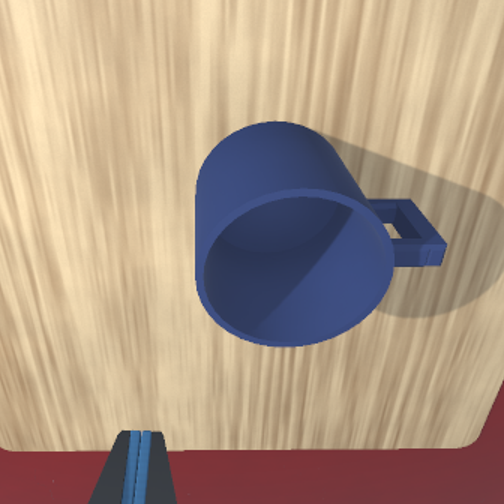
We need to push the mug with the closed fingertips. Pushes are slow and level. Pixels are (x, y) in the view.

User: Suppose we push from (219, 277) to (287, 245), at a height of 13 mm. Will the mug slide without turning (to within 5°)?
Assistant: No
